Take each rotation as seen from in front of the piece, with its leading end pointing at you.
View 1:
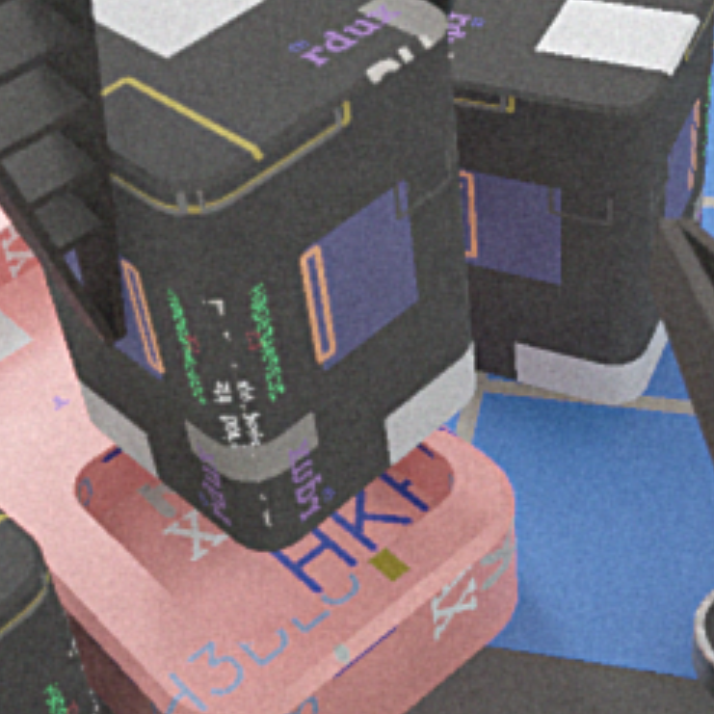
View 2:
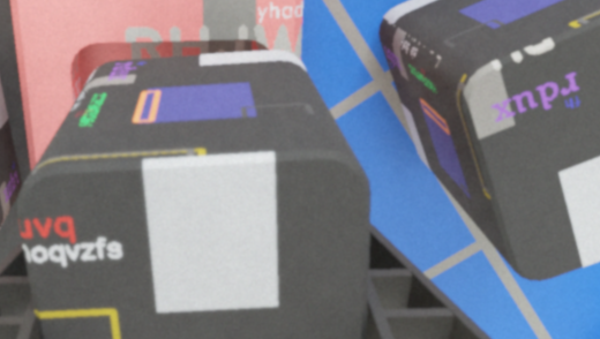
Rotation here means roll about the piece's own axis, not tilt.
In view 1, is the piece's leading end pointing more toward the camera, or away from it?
away
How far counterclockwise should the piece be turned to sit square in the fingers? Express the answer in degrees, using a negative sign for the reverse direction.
+2
